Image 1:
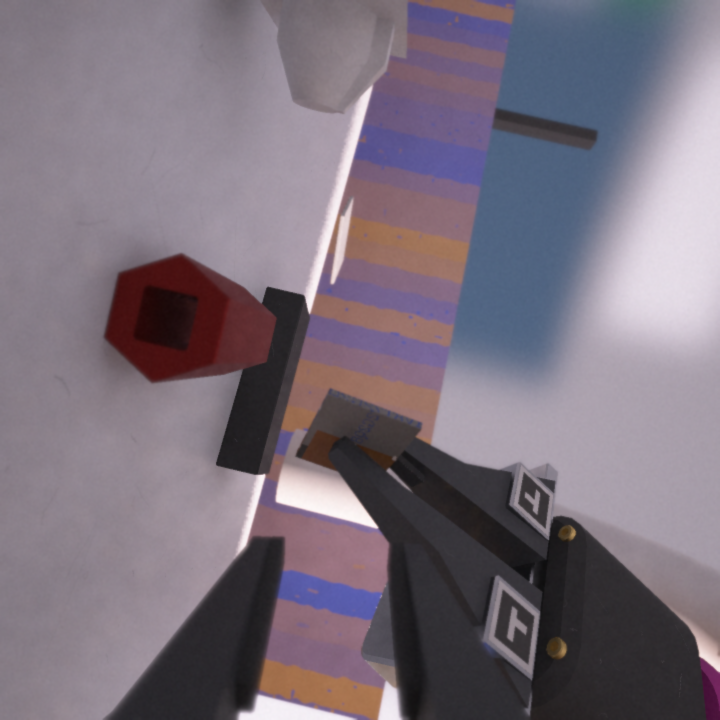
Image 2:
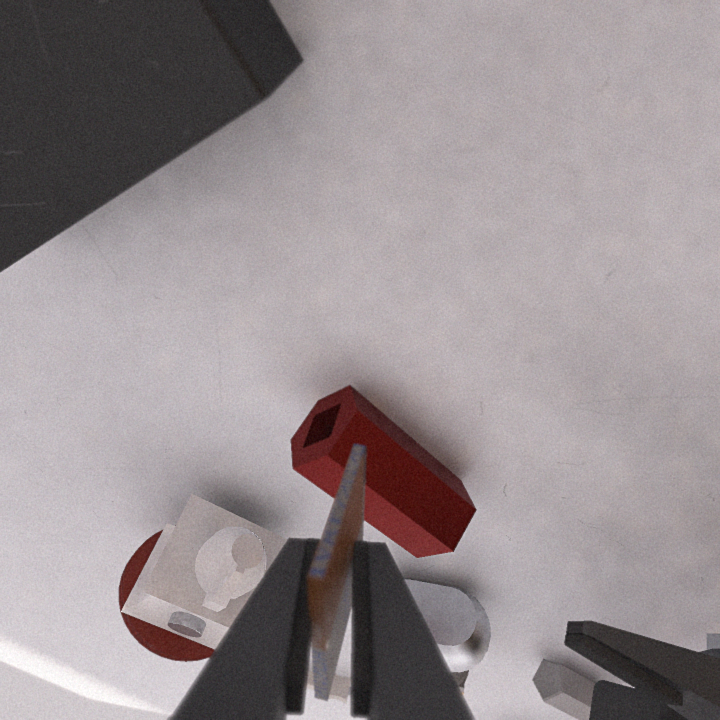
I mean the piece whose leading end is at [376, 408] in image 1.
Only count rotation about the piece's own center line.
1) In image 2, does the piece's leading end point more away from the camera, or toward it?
away
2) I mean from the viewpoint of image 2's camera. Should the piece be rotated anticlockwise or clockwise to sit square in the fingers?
anticlockwise
